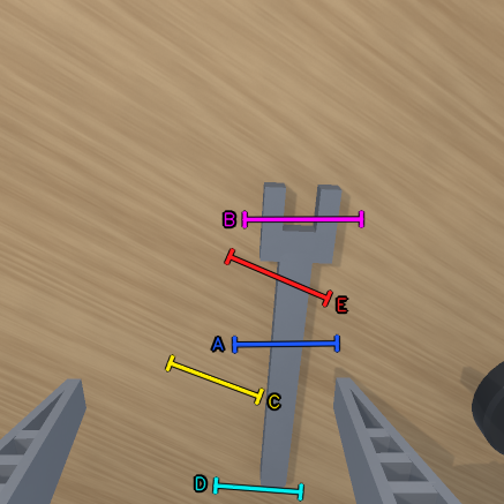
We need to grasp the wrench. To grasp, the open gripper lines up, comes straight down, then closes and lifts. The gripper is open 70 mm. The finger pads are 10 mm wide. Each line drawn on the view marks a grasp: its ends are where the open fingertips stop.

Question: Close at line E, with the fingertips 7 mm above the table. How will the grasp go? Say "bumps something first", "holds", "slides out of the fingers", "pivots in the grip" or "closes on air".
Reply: pivots in the grip
